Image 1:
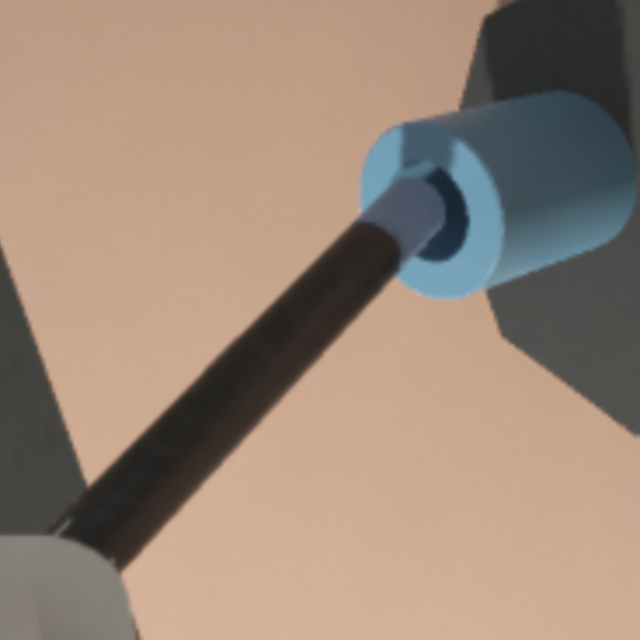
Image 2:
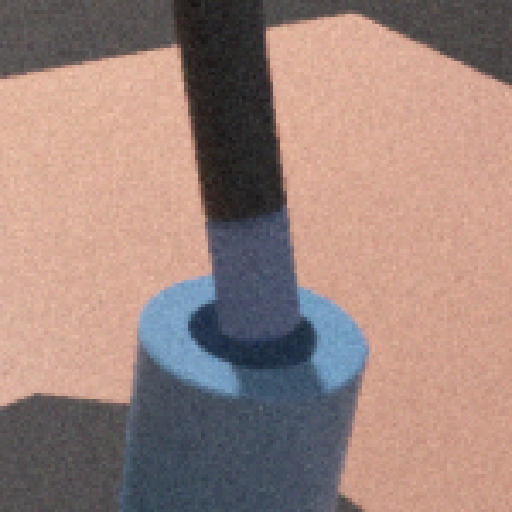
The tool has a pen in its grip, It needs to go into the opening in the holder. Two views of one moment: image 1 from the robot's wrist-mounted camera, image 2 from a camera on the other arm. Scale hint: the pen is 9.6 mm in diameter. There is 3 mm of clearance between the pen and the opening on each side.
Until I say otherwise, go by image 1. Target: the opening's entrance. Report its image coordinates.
[427, 211]
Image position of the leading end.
[419, 202]
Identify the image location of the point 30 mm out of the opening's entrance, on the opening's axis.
[287, 255]
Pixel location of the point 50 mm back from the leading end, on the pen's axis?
[237, 390]
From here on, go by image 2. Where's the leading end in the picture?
[261, 329]
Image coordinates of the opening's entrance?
[253, 331]
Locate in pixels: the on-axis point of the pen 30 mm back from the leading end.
[226, 75]
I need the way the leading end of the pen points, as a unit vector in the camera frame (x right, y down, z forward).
[0.15, 0.92, 0.36]
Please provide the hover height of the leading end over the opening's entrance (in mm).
1.4 mm
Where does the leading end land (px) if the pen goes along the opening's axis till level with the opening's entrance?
[260, 339]
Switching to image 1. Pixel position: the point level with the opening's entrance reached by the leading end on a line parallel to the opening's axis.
[425, 200]
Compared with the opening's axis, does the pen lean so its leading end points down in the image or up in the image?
Up
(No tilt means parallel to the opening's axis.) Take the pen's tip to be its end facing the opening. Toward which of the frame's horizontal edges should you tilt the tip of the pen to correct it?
Toward the bottom edge
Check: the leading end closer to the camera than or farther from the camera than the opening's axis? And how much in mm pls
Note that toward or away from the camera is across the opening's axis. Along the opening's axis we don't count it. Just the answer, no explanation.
Closer, 0.4 mm
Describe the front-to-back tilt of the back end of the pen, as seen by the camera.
Leaning toward the camera
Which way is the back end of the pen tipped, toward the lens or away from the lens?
Toward the lens
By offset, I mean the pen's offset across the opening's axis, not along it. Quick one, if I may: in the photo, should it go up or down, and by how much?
Down, 1.7 mm
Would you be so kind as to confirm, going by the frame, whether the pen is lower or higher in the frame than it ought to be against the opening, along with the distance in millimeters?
Higher, 1.7 mm
